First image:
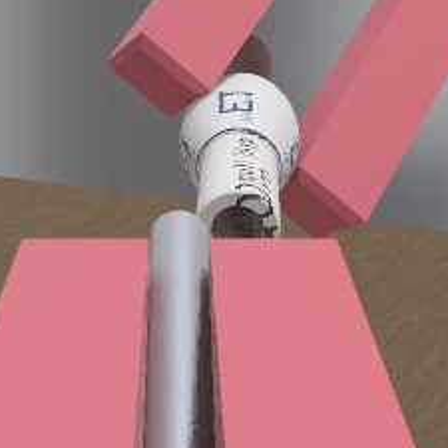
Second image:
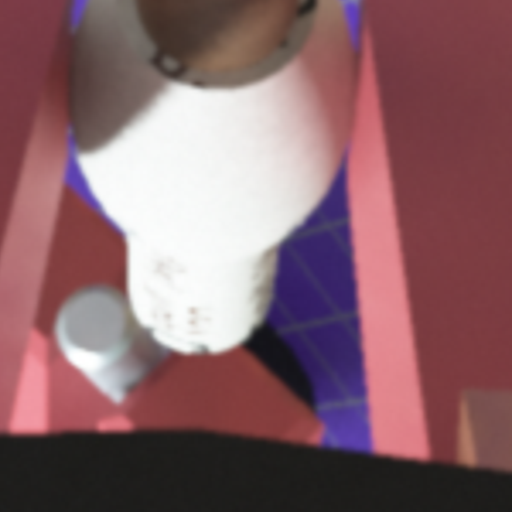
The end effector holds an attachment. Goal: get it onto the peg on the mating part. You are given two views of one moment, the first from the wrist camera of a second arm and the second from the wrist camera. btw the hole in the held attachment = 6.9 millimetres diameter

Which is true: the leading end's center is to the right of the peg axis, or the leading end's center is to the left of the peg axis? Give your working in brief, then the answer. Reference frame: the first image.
Leading end at (237, 230), peg at (179, 231)
Gap along the axis ≈ 11.3 mm
Pushed straight on, it lands at (241, 283)
Its miss has a component of 60.1 px to the right
Scale that way ≈ 8.48 px/mm
Offset = 60.1 / 8.48 = 7.1 mm
Answer: Right
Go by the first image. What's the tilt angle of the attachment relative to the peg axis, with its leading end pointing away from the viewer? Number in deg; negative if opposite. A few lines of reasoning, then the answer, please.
Leading end at (237, 230)
50 mm back along its center line: (240, 111)
If it were straight, that would be at (225, 56)
The difference has a component of 52.8 px away from the viewer
At about 5.44 px/mm, that's 52.8 / 5.44 = 9.7 mm
Its back end leans asin(9.7 / 50) = 11° that way, so its leading end points toward the viewer
Answer: -11
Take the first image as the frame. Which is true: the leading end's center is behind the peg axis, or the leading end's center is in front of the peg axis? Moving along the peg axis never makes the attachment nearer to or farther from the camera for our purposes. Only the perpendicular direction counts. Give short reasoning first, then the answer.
The first image: leading end at (237, 230), peg at (179, 231)
The second image: leading end at (201, 282), peg at (94, 323)
Let g be the gap along the axis, d the offset away from the first image's camera, and s the offset to the right in the first image
s ≈ 7.1 mm
In the first image it looks 0.0 mm out along the axis: 0.56 g - 0.83 d + 0.03 s = 0.0
In the second image it looks 7.9 mm across the axis (right is positive): 1.0 d + 0.01 s = 7.9
Solving: g = 11.2 mm, d = 7.8 mm
Answer: Behind
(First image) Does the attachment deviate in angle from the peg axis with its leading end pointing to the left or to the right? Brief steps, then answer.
Leading end at (237, 230)
50 mm back along its center line: (240, 111)
If it were straight, that would be at (225, 56)
The difference has a component of 13.4 px to the right
At about 6.17 px/mm, that's 13.4 / 6.17 = 2.2 mm
Its back end leans asin(2.2 / 50) = 3° that way, so its leading end points to the left
Answer: Left
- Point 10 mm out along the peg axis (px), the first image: (179, 185)
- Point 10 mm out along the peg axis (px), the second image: (69, 297)
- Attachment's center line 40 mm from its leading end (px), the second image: (212, 69)
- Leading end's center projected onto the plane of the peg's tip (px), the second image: (222, 313)
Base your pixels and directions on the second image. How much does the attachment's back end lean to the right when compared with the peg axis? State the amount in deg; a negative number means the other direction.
10
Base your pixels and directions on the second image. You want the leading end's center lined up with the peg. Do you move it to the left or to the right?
Left
